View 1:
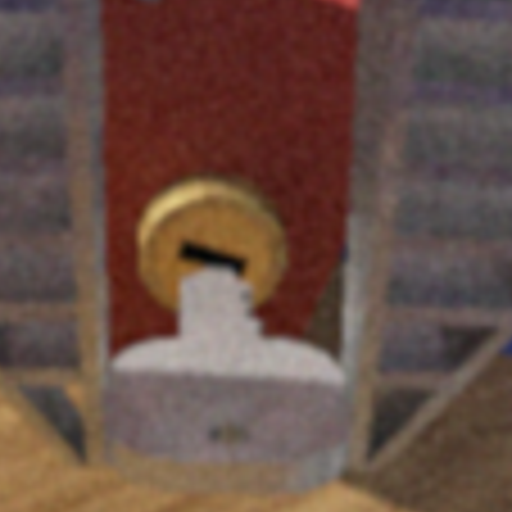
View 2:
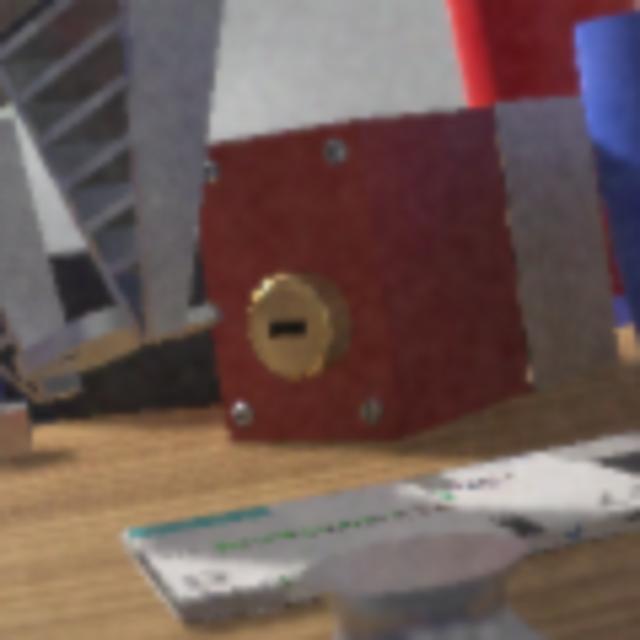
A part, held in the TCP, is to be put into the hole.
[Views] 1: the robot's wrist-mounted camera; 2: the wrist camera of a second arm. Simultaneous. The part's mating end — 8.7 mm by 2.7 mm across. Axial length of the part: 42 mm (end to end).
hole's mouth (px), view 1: [212, 258]
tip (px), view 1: [218, 278]
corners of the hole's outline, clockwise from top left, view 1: [183, 238], [249, 259], [241, 278], [175, 258]
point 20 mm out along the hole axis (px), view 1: [216, 330]
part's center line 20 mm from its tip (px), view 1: [223, 361]
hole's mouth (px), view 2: [287, 328]
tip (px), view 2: [216, 314]
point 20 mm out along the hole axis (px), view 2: [216, 345]
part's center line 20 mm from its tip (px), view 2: [138, 331]
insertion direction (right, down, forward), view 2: [0.58, -0.04, 0.82]
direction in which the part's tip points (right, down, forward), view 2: [0.58, -0.04, 0.81]
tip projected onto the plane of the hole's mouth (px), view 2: [277, 300]
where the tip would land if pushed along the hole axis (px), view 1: [215, 220]
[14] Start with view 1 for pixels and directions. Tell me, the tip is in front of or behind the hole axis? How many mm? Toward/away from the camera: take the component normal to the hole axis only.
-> 5.4 mm in front
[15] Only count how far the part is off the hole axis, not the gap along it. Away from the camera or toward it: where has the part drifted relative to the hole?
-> Toward it
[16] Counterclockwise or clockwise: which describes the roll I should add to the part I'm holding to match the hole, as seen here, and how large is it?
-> Clockwise, 19.3°.
